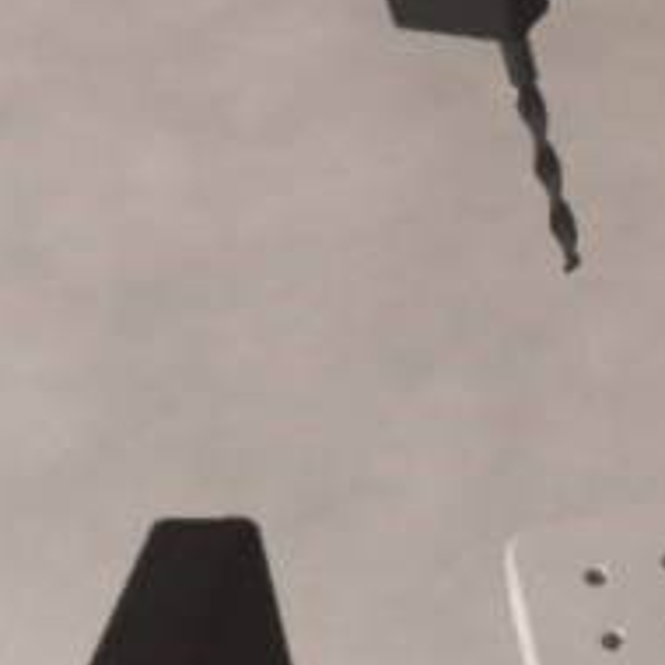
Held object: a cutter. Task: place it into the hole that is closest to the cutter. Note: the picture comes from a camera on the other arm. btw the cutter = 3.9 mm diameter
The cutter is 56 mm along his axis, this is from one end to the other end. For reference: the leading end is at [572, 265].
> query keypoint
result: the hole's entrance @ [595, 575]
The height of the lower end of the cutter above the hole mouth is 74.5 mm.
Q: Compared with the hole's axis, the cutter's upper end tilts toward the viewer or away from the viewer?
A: away
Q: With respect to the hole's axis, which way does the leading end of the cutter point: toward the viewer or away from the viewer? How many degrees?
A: toward, 5 degrees
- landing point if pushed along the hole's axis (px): [598, 567]
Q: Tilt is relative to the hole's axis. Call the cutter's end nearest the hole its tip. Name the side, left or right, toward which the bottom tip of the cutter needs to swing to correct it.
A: left
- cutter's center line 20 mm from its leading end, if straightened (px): [563, 156]
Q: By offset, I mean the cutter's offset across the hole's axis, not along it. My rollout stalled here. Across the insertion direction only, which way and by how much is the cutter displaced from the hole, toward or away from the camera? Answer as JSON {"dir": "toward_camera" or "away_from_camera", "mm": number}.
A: {"dir": "away_from_camera", "mm": 1.9}
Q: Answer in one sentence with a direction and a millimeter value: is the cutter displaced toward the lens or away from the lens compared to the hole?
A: It is displaced 1.9 mm away from the lens.
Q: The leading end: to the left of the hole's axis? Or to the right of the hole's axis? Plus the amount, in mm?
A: right, 0.7 mm
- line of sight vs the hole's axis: 37 degrees
